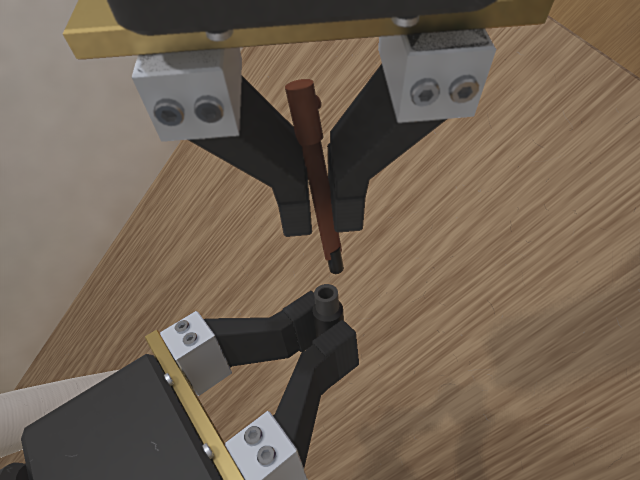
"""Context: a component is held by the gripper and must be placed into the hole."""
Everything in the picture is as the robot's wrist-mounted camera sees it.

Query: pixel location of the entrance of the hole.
x=325, y=292
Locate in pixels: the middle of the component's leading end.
x=336, y=269
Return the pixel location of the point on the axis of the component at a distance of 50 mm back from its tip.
x=311, y=147
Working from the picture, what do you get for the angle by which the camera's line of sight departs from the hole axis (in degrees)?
42.6°
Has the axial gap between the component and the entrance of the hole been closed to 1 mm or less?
No
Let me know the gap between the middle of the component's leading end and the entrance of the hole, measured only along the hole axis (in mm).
13.7 mm
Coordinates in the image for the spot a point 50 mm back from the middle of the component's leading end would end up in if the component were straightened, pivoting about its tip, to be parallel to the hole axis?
x=326, y=147
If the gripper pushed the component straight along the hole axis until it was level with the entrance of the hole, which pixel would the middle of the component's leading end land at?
x=338, y=294
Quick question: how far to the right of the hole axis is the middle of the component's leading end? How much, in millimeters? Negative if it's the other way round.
4.9
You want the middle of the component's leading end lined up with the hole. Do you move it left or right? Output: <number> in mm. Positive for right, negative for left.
-4.9
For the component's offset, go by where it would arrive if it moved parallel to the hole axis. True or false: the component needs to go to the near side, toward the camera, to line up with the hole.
False
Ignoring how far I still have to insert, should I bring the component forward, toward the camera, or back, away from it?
I should bring it back.
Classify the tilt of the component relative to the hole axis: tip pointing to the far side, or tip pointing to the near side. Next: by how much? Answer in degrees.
Near side, 1.4°
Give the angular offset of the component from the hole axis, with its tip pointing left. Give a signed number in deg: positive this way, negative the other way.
-4.8
